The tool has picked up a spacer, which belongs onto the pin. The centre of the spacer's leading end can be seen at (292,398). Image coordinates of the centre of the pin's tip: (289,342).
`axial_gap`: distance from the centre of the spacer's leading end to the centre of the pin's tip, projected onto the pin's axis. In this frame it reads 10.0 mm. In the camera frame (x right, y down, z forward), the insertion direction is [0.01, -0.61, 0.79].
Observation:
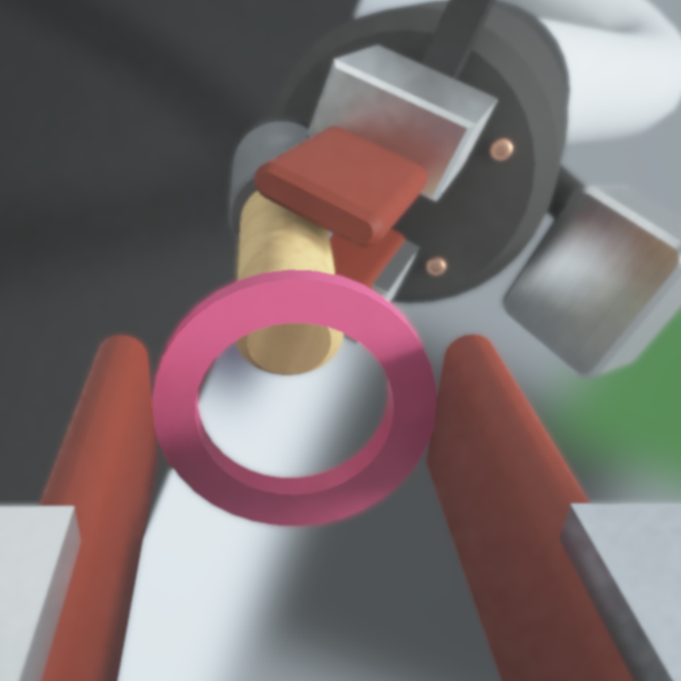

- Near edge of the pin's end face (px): (287,308)
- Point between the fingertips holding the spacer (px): (293,404)
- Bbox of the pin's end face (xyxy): [247, 308, 331, 374]
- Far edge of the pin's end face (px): (290,374)
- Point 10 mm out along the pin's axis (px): (291,386)
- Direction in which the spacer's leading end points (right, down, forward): [0.00, -0.41, 0.91]
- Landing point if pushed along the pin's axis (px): (290,354)
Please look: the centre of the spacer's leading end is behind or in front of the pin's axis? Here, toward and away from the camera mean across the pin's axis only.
Behind
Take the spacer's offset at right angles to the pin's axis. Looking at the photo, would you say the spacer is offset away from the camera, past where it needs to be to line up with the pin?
Yes
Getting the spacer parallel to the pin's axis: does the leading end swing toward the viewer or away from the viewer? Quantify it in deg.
Toward, 13 degrees
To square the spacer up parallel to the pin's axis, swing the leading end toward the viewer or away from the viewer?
Toward
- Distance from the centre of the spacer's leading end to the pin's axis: 2.3 mm
